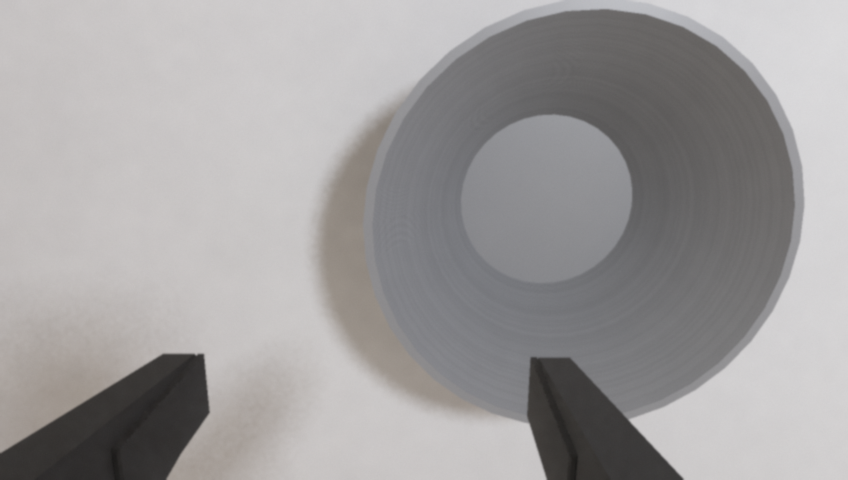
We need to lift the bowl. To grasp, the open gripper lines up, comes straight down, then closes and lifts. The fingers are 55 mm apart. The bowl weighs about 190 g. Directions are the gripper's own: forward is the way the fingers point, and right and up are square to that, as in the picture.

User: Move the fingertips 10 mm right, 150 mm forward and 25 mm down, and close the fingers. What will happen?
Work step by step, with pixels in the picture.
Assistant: Open fingertips: (366, 267) and (490, 268)
Their height above the table: 35 mm
Way in: clear.
The fingers overlap it by 34 mm from their tips.
Width at the pads: 27 mm
Once gripped, the pads press on it about 25° from head-on.
Weight: about 190 g
Center of mass: (558, 212), 71 mm horizontally from the middle of where it's gripped
That's more twist than the pads can resist.
Answer: It swings in the fingers, since they grip too far from its center of mass.
